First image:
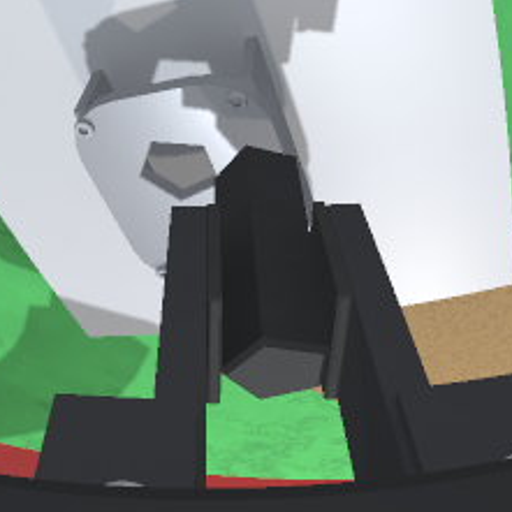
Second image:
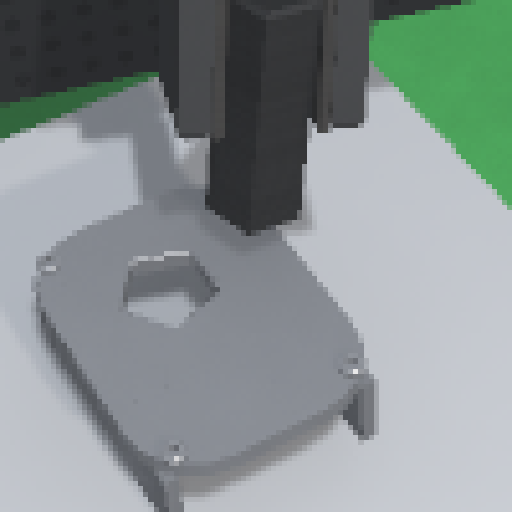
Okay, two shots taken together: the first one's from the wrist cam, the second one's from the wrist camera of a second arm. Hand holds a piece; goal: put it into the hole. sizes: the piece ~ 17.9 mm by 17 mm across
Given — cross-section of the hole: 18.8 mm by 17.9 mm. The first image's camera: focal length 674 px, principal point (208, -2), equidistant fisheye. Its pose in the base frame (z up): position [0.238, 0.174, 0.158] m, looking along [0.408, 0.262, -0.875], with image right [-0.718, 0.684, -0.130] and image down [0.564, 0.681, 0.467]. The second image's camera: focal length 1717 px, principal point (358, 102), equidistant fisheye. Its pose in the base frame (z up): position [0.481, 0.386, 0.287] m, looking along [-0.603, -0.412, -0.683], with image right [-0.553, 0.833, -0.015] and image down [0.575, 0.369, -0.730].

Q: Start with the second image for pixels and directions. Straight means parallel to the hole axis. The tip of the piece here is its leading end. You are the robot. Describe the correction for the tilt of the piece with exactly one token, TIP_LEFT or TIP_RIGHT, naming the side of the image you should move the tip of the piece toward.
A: TIP_RIGHT
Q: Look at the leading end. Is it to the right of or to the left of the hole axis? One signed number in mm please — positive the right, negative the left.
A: 17.9
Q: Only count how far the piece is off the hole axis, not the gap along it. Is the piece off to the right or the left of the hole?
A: It's off to the right.
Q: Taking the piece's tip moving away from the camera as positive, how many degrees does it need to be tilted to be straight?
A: 4°
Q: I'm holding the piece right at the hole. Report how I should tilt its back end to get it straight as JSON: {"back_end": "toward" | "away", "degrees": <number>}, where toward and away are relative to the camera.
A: {"back_end": "toward", "degrees": 4}
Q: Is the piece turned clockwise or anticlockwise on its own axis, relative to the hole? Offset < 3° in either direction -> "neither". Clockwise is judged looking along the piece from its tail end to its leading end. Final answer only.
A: clockwise
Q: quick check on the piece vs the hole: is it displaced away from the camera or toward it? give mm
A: away from the camera, 10.1 mm
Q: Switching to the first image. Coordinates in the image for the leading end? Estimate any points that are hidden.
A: (258, 175)
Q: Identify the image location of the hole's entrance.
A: (178, 170)
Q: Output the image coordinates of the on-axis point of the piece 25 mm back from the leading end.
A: (267, 260)
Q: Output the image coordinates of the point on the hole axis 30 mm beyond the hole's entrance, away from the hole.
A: (154, 269)
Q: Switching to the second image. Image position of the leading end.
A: (253, 206)
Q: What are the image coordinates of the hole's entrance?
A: (167, 287)
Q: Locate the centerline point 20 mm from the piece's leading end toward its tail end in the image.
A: (261, 124)
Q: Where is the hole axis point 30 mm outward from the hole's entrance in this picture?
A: (151, 175)
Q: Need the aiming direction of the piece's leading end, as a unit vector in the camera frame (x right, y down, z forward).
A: [-0.10, 0.79, 0.61]
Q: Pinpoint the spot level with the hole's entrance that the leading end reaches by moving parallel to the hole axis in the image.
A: (256, 237)
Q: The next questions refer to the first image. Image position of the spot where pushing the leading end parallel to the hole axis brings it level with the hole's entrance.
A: (261, 149)
